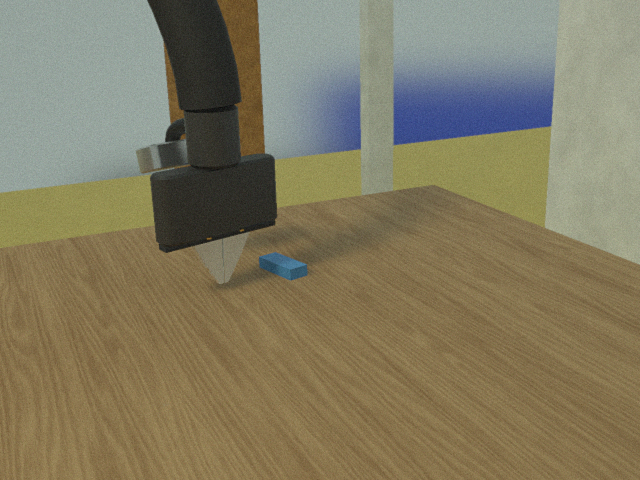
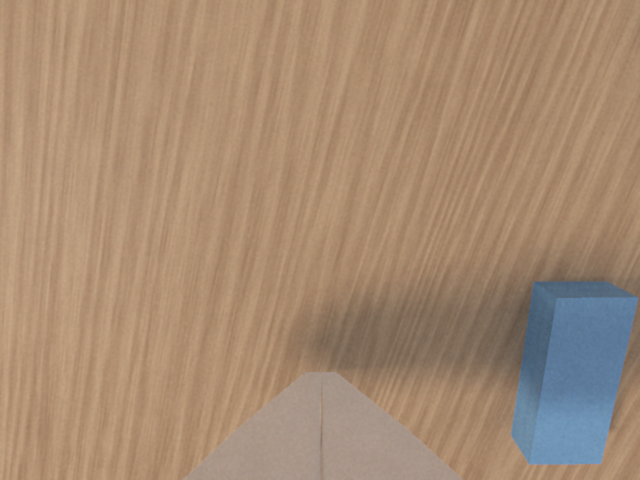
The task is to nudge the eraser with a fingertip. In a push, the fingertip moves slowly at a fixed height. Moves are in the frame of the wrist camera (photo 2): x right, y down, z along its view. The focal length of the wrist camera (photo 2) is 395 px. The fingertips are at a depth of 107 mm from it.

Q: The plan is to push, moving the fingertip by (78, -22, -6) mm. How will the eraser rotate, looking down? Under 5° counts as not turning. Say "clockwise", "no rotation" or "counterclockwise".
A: clockwise
